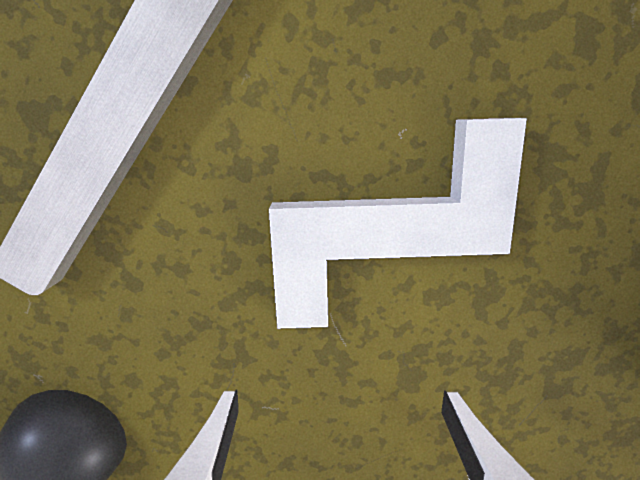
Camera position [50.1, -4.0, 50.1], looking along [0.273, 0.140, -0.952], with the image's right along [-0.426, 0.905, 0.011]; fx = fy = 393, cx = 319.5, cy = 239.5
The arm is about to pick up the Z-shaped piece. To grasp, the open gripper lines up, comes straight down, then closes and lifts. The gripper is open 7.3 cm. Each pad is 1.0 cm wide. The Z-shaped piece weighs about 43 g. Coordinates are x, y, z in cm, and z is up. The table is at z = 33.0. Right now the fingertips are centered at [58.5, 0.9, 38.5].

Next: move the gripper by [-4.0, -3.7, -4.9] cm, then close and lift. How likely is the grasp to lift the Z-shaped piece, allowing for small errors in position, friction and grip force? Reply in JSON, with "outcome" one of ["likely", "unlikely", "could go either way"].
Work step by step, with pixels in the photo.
Open fingertips: [213, 222] and [381, 224]
Their height above the table: 0.6 cm
Way in: a finger hits the Z-shaped piece at [385, 217].
Answer: {"outcome": "unlikely"}

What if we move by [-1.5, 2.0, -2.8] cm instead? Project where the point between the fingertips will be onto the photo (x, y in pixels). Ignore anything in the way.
[395, 343]

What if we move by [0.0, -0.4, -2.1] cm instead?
[329, 360]

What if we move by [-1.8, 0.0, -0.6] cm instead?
[362, 351]

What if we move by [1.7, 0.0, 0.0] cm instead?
[320, 434]

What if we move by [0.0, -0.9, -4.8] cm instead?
[317, 323]

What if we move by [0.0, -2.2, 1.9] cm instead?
[278, 418]

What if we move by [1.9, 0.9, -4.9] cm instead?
[333, 366]

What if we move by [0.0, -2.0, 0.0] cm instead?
[288, 380]
